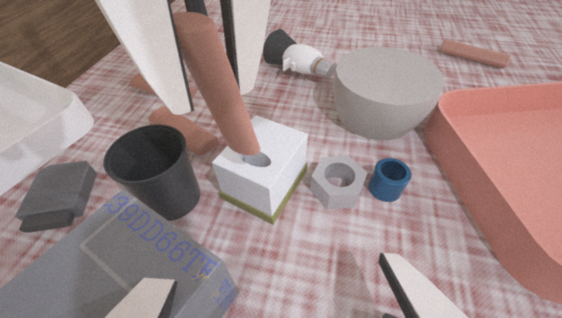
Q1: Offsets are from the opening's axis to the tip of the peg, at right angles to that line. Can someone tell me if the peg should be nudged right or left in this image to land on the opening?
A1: It should be nudged right.
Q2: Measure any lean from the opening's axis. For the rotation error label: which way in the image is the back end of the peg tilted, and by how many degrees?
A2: Left, 9°
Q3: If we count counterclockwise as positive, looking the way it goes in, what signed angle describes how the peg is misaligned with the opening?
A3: -5°
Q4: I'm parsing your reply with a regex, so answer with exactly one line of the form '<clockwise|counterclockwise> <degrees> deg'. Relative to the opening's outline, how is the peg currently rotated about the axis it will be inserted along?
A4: clockwise 5 deg
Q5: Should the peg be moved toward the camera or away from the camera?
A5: away from the camera
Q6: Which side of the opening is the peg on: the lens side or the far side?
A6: the lens side
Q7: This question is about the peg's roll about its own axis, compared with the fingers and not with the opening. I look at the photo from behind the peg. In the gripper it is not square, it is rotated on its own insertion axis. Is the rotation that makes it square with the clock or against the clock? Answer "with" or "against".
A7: with
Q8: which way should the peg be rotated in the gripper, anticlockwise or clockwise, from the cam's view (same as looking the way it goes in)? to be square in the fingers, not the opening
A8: clockwise
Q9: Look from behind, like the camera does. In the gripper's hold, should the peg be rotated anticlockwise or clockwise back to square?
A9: It should be rotated clockwise by 17 degrees.
